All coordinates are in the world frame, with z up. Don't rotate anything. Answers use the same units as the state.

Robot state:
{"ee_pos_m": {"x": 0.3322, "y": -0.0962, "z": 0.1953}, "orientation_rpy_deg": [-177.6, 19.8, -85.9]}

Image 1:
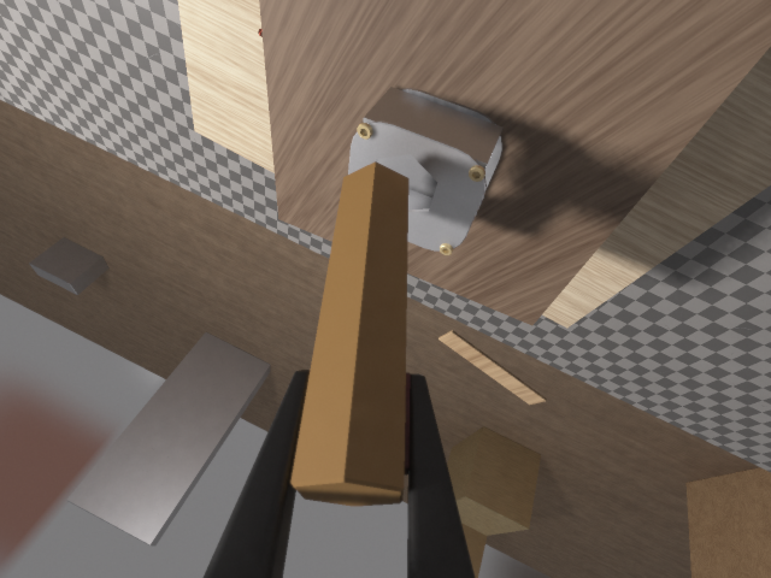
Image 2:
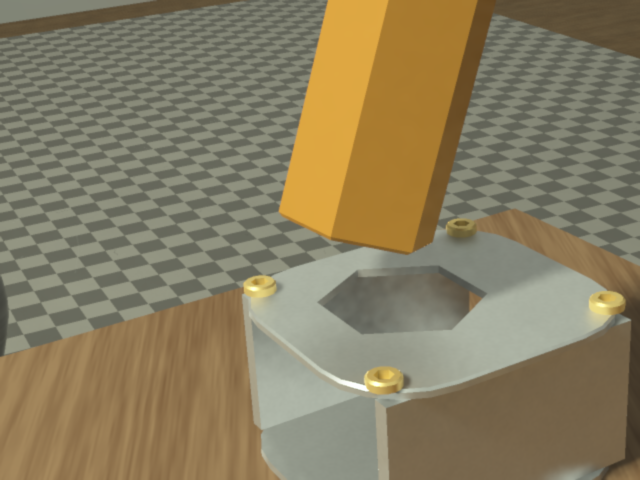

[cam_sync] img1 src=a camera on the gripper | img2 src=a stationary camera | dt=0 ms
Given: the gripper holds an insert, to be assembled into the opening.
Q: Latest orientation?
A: [-177.6, 19.8, -85.9]
